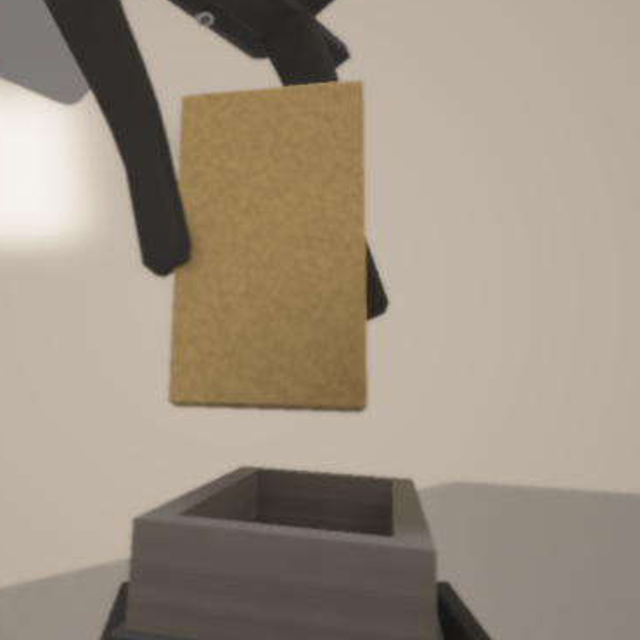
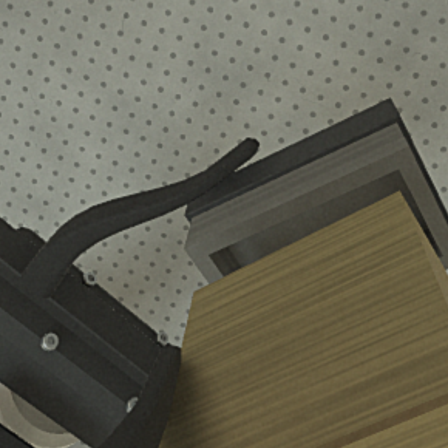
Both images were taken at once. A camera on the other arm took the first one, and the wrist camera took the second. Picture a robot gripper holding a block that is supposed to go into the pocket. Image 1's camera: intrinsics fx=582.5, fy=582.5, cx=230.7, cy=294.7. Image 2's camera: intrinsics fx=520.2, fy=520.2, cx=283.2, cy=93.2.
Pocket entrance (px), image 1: (306, 493)
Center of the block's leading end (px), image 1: (287, 407)
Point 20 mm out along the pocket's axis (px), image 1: (309, 367)
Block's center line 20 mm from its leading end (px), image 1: (288, 287)
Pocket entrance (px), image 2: (325, 255)
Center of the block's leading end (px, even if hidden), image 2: (322, 285)
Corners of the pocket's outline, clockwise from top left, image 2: (208, 254), (398, 168), (443, 256), (261, 331)
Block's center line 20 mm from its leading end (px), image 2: (331, 364)
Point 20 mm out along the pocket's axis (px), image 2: (334, 320)
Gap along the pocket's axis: 13.3 mm
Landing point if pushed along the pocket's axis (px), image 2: (318, 244)
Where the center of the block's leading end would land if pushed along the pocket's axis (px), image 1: (284, 492)
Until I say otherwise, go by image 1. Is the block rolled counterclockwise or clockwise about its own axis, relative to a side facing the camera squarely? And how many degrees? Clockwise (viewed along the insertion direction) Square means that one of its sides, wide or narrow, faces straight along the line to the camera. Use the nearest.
7° clockwise
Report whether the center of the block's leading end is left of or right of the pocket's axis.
Left
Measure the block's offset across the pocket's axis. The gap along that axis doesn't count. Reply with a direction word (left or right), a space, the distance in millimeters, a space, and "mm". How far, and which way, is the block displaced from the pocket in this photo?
left 3.5 mm
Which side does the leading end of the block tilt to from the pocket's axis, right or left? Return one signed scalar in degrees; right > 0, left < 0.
+1
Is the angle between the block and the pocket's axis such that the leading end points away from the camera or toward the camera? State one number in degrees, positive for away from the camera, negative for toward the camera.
0
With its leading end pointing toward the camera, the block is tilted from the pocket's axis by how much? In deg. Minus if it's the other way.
0
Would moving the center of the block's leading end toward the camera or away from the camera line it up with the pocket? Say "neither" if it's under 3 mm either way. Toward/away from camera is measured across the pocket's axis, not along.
neither
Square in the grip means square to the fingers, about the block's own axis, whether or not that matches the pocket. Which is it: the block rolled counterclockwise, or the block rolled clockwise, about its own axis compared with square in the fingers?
Counterclockwise
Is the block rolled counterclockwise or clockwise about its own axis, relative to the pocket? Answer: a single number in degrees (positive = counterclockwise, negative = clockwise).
+2
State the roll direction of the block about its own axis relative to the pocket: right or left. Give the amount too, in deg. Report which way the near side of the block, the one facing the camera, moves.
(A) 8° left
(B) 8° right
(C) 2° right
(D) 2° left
C
